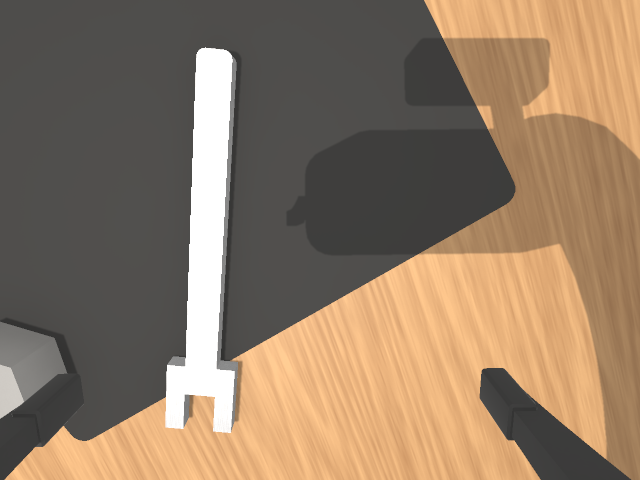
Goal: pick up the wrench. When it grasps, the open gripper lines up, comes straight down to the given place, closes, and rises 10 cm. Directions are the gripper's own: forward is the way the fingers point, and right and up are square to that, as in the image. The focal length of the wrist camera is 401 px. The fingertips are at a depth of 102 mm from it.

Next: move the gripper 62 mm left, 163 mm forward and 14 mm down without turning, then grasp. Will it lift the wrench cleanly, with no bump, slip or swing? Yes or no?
Yes

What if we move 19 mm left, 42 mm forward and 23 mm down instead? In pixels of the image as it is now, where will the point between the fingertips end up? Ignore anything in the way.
(243, 378)

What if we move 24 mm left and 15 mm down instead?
(191, 439)

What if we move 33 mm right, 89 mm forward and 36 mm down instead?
(366, 349)

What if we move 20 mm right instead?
(359, 385)

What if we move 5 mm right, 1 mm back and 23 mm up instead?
(300, 302)

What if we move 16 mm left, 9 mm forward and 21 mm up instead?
(223, 297)

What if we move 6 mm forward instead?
(283, 374)
